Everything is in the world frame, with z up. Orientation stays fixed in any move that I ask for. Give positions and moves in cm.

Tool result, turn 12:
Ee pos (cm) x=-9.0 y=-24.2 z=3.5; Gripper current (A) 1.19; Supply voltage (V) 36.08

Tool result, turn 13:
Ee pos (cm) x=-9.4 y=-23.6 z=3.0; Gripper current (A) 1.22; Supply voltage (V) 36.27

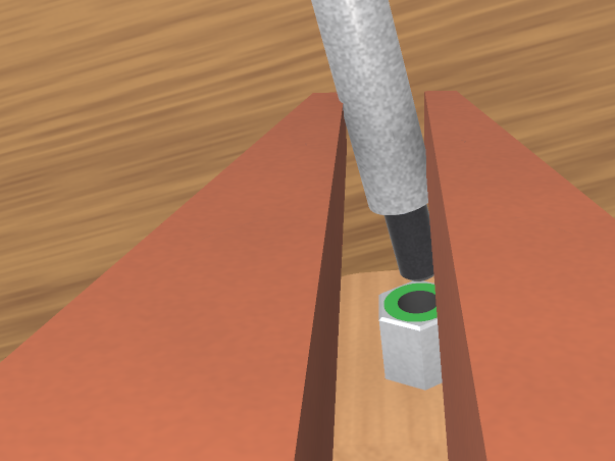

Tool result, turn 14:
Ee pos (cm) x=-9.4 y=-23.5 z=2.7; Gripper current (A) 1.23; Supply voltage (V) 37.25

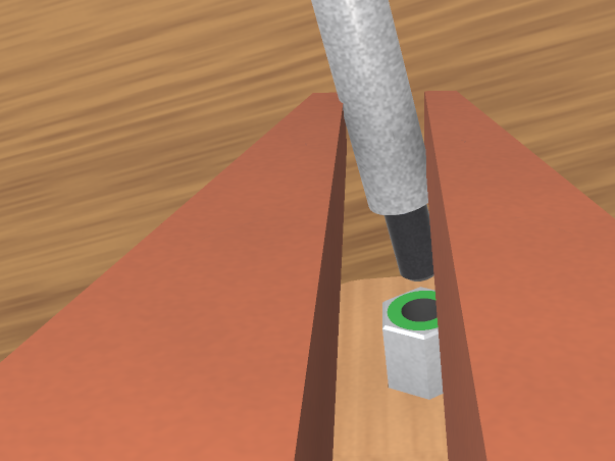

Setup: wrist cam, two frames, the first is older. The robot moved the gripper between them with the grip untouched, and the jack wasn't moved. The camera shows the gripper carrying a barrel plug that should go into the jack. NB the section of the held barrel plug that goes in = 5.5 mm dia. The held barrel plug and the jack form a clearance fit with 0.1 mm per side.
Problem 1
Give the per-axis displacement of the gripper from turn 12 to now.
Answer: x=-0.4 y=0.7 z=-0.8
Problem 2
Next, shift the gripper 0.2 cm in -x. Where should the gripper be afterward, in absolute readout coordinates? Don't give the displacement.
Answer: x=-9.6 y=-23.5 z=2.7
